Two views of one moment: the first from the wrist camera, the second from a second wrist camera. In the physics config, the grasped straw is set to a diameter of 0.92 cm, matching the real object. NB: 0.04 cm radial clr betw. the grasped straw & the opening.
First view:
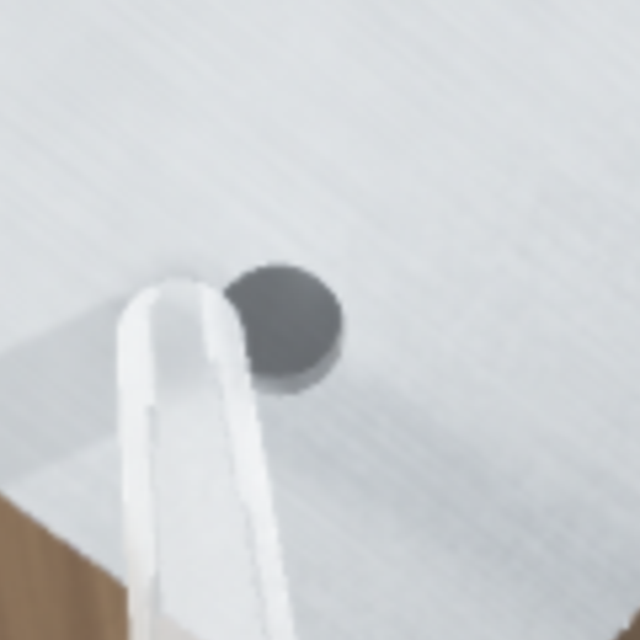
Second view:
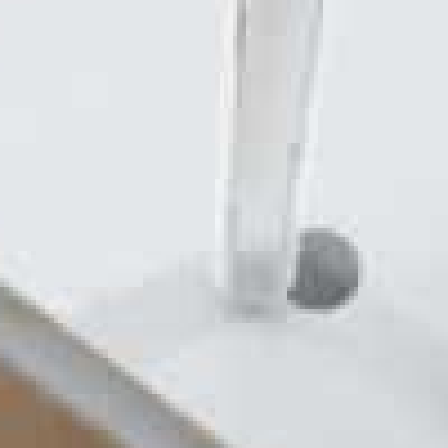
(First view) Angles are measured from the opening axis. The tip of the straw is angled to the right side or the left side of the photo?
It is angled to the left side.
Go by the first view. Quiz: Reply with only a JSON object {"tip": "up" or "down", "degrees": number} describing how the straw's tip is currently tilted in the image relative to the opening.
{"tip": "up", "degrees": 3}
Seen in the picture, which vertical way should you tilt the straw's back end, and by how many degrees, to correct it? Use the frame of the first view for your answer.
Up, 3°
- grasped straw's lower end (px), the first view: (179, 340)
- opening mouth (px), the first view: (278, 330)
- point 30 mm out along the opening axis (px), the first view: (283, 436)
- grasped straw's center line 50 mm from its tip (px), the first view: (205, 580)
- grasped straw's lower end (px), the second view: (254, 268)
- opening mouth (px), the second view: (318, 269)
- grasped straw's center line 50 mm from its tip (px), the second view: (270, 101)
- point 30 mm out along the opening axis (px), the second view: (320, 162)
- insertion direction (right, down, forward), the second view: [-0.02, 0.27, 0.96]
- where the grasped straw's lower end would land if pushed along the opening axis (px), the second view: (254, 273)
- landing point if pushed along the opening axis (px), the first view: (180, 335)
